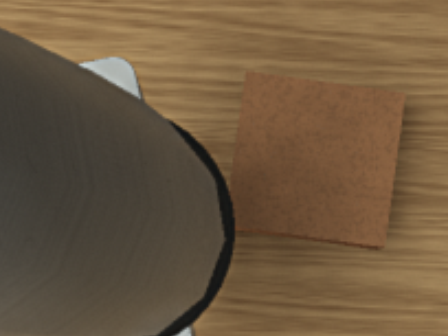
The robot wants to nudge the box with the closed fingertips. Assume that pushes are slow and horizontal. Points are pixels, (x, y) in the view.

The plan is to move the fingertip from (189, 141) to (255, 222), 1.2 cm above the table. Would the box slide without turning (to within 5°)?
No
